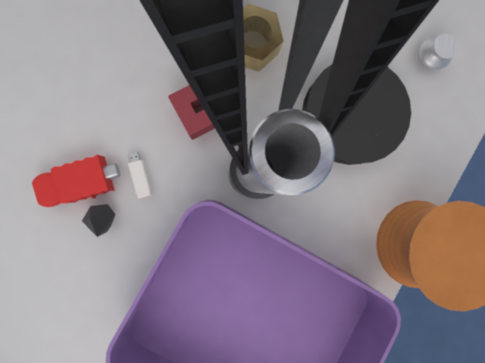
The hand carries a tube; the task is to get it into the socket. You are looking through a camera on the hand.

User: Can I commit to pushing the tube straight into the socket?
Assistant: Yes. It's lined up and straight, so guide it straight in.
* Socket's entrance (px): (258, 170)
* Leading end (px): (258, 170)
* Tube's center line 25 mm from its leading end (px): (264, 167)
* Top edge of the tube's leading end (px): (258, 147)
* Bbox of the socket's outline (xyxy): [235, 147, 281, 193]
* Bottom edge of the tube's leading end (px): (258, 192)
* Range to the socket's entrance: 18.4 cm
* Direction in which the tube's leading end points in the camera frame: [-0.07, 0.03, 1.00]
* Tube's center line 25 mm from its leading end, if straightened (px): (264, 167)
